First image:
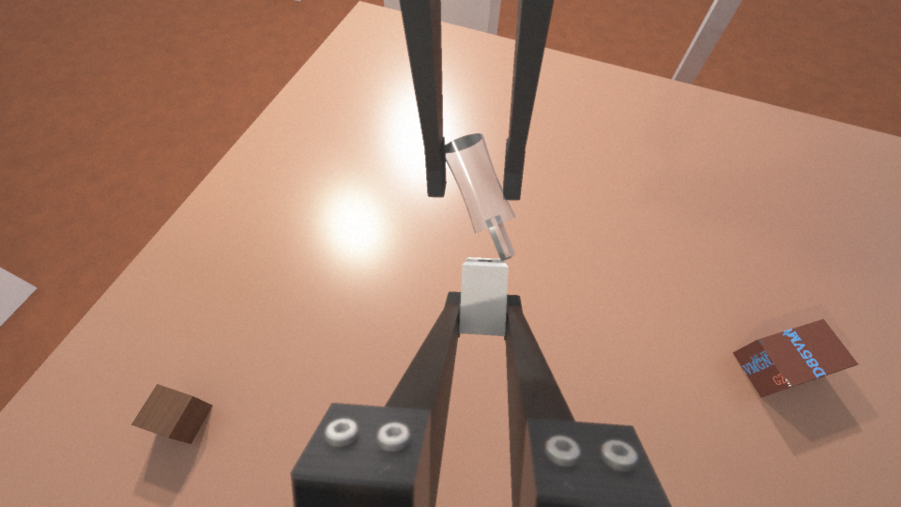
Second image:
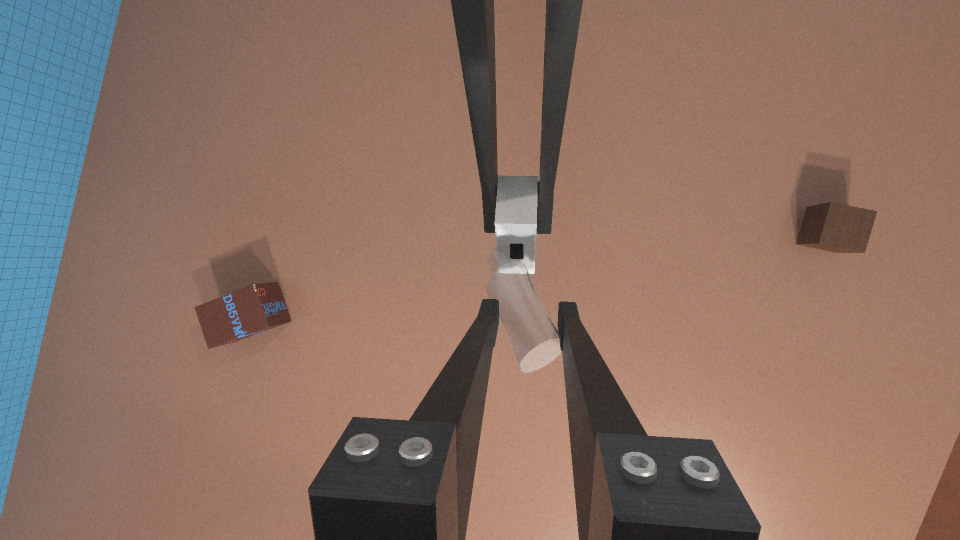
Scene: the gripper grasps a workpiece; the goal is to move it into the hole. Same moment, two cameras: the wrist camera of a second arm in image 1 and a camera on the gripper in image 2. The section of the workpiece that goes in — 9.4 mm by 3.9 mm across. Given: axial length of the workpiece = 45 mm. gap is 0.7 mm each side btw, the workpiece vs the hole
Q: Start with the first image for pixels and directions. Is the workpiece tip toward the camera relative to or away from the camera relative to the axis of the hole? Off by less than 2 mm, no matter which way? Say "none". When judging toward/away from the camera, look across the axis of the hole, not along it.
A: none

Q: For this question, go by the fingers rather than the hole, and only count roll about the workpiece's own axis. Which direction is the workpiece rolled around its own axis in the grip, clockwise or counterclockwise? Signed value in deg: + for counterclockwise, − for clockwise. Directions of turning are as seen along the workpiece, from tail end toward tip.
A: -14

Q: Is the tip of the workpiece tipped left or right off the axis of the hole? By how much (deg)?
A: right, 25°

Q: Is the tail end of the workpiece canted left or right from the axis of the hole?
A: left
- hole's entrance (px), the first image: x=484, y=260
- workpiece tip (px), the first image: x=508, y=257
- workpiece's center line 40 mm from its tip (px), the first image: x=467, y=156
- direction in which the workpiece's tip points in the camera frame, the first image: [0.38, 0.93, 0.02]
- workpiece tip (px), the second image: x=494, y=255
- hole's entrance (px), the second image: x=516, y=251
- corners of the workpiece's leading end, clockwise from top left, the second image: x=491, y=248, x=500, y=246, x=496, y=261, x=487, y=262
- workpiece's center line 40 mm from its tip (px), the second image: x=535, y=343
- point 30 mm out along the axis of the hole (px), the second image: x=513, y=322
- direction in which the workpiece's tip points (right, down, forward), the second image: [-0.34, -0.78, 0.53]
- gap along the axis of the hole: 1.4 mm
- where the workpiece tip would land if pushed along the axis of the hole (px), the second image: x=494, y=252
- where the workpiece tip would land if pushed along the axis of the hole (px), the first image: x=508, y=261

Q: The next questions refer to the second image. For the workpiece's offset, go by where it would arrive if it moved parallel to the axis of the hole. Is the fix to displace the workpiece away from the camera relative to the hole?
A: No
